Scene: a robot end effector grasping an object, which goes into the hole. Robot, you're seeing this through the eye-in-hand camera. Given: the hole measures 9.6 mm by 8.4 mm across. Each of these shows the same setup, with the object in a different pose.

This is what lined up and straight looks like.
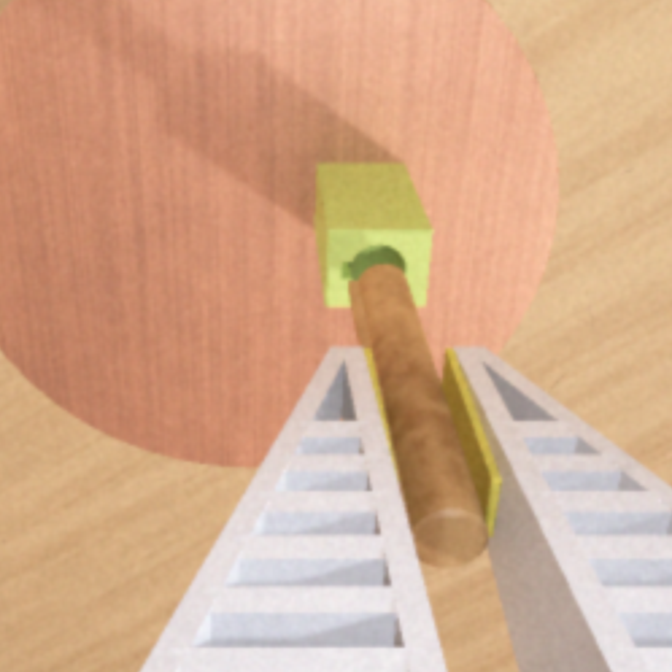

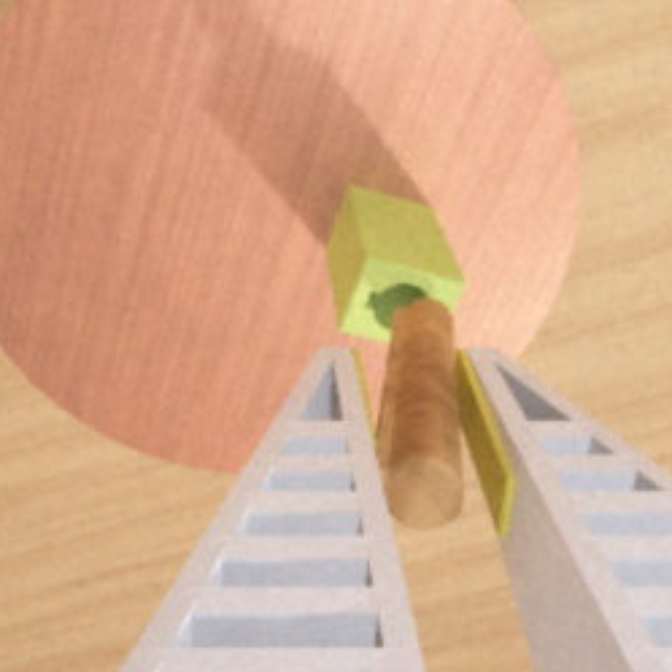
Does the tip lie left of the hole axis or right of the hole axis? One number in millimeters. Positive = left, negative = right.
-3.0

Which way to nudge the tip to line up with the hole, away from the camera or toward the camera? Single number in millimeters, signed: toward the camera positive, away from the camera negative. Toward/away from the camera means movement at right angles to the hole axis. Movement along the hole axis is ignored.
1.8

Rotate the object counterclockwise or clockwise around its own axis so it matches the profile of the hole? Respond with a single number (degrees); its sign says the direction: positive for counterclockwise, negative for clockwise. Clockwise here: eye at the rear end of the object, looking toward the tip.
-0.3
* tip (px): [427, 321]
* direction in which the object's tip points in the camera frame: [0.19, -0.24, 0.95]
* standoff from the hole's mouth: 2.5 mm

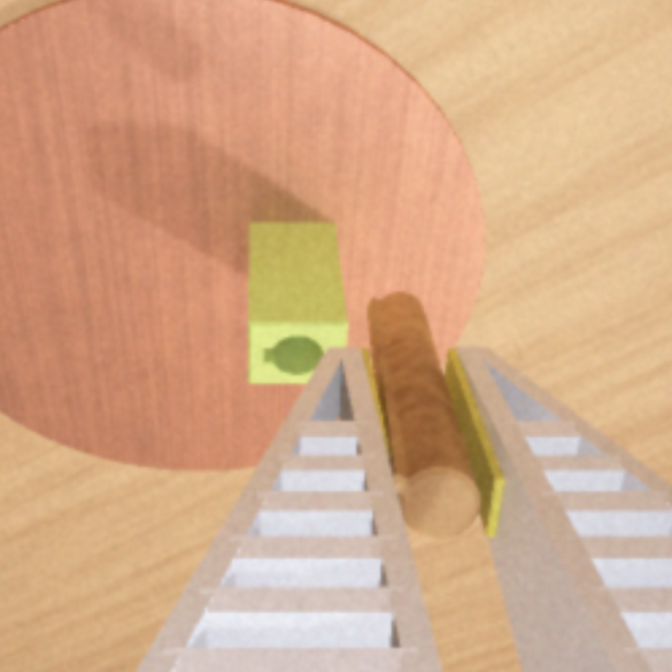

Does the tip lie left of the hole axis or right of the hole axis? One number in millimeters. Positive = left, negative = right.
-16.1

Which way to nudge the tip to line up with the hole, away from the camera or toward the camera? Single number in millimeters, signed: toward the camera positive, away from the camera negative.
-10.0

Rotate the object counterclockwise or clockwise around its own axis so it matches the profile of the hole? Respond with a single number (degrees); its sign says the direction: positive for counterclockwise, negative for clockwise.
23.2
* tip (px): [399, 314]
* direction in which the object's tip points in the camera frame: [0.08, -0.28, 0.96]
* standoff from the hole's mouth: 4.5 mm

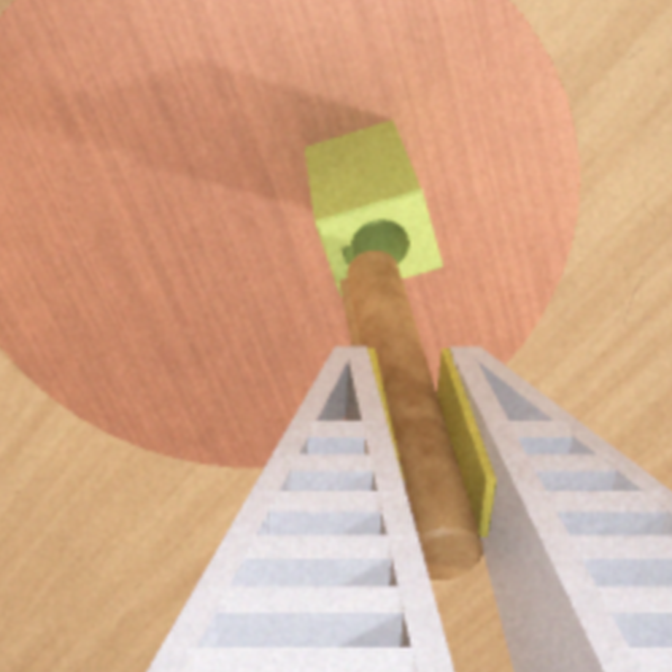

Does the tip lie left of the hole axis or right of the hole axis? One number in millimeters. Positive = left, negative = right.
1.9

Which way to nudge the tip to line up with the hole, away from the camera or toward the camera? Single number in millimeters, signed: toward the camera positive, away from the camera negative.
3.5

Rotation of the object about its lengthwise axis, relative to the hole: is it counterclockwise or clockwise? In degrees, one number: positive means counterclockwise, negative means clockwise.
7.7
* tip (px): [372, 270]
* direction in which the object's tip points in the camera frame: [-0.03, -0.52, 0.85]
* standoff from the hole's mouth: 0.3 mm

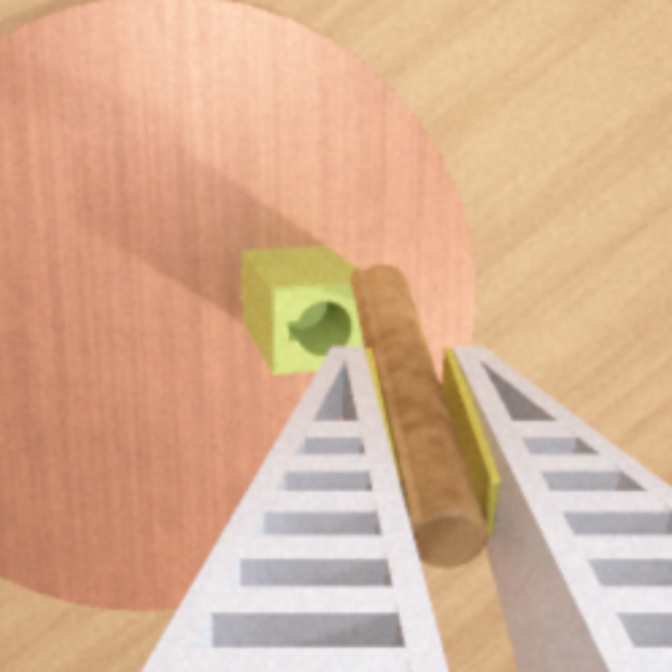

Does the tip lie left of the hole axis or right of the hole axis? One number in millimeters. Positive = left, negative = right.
-8.1

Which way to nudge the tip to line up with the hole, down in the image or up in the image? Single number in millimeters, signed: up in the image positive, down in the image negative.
-6.5

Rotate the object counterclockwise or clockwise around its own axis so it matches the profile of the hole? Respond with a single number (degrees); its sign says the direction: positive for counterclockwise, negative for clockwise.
30.3
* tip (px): [381, 285]
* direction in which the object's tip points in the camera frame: [0.00, -0.44, 0.90]
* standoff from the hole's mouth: 1.1 mm

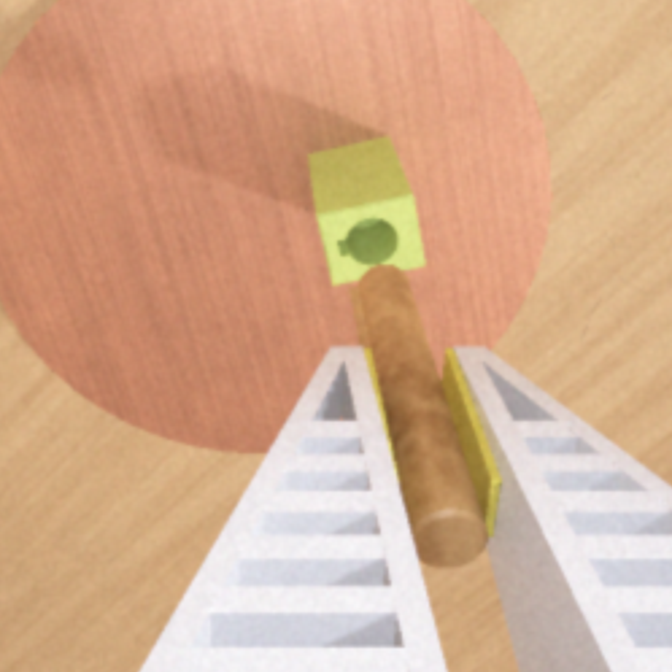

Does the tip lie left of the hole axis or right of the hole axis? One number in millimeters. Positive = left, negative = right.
0.0

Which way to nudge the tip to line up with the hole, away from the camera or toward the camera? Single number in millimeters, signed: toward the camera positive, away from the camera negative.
0.0

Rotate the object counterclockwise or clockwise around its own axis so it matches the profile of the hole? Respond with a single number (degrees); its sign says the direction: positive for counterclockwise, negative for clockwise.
0.0
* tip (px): [383, 285]
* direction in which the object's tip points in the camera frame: [0.00, -0.44, 0.90]
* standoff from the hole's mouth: 14.4 mm

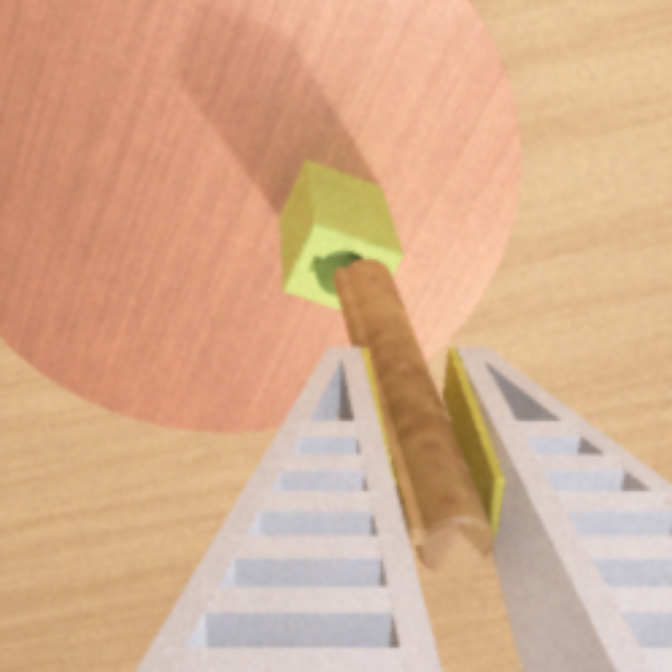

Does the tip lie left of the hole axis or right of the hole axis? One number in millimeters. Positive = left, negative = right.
-3.2

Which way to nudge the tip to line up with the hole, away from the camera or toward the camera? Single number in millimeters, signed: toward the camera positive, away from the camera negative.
-4.7

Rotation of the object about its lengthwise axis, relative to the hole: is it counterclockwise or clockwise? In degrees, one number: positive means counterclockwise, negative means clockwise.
2.3
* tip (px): [365, 279]
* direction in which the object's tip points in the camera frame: [-0.06, -0.47, 0.88]
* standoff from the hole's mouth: 11.7 mm

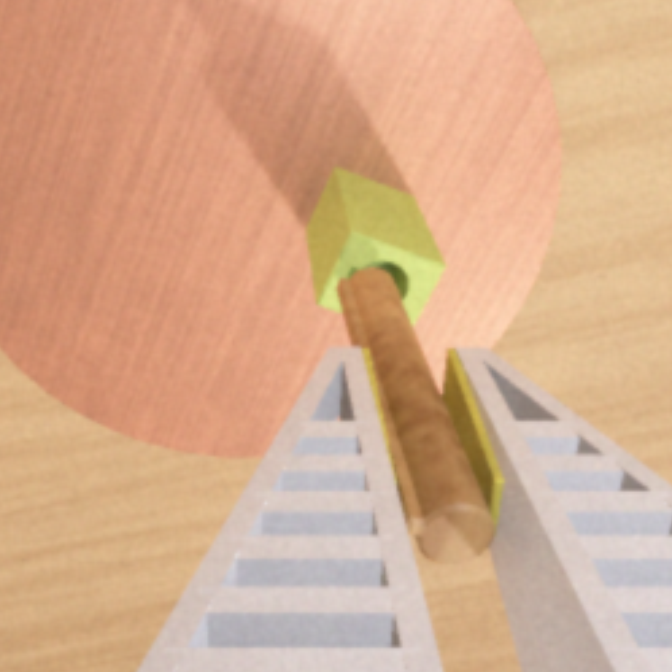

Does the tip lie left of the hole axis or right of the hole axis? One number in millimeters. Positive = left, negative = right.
1.7

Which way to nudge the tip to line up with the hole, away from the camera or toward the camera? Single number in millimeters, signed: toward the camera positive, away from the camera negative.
-1.7

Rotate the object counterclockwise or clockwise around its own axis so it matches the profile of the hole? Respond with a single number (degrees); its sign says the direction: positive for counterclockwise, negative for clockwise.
-5.4
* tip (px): [369, 289]
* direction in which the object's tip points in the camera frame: [-0.05, -0.42, 0.91]
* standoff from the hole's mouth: 3.0 mm
